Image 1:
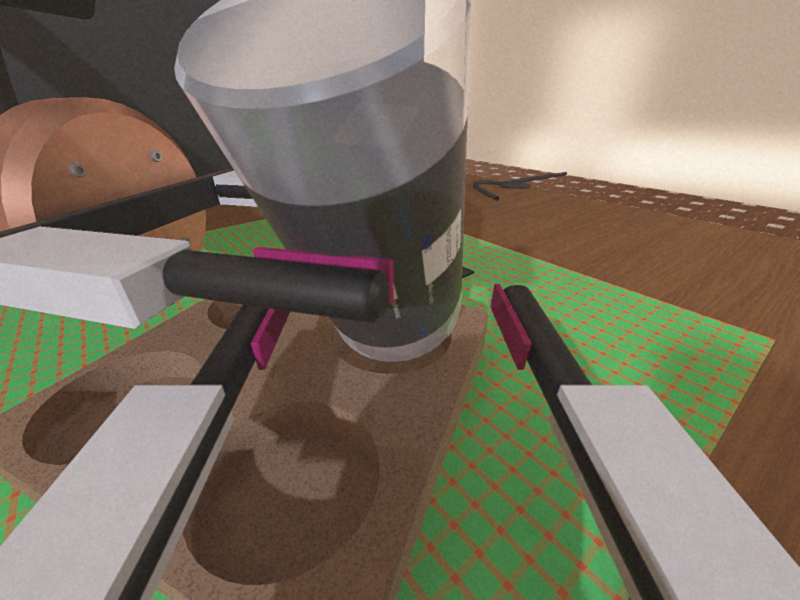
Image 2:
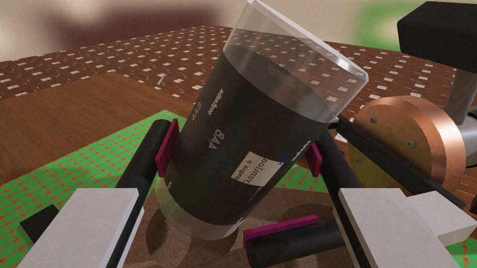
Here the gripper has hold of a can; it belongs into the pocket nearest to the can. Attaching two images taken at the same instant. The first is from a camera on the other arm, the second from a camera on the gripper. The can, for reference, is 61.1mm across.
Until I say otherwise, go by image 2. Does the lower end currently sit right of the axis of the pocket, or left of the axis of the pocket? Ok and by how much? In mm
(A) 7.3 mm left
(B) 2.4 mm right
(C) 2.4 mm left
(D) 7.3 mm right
D
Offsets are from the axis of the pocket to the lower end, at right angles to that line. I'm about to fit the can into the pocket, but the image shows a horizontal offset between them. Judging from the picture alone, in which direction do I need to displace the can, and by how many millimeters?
Left, 7.3 mm.
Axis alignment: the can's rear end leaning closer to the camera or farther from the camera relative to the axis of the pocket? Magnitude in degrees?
8° closer
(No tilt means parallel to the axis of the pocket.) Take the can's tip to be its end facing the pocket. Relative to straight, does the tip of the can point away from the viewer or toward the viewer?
away
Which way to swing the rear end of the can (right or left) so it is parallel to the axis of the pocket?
Left
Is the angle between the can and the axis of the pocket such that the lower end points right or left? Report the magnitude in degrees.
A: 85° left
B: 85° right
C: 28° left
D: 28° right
C
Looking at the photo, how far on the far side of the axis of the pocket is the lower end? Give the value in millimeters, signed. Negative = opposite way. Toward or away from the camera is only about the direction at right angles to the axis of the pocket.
3.1
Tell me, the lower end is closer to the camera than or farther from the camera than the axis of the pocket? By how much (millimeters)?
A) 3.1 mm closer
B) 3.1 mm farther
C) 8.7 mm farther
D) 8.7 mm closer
B
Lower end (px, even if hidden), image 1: [396, 303]
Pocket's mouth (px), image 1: [391, 333]
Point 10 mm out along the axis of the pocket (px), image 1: [390, 317]
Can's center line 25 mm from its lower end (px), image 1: [388, 272]
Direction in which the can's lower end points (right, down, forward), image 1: [0.15, 0.50, 0.85]
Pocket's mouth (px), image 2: [193, 225]
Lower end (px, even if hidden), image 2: [200, 197]
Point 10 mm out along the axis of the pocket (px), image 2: [192, 215]
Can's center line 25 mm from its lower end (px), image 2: [217, 172]
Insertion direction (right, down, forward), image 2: [0.00, 0.84, 0.55]
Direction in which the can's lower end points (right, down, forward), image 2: [-0.49, 0.73, 0.48]
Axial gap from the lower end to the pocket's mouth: 22.7 mm
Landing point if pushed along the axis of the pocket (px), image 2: [203, 219]
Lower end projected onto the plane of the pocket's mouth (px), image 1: [396, 341]
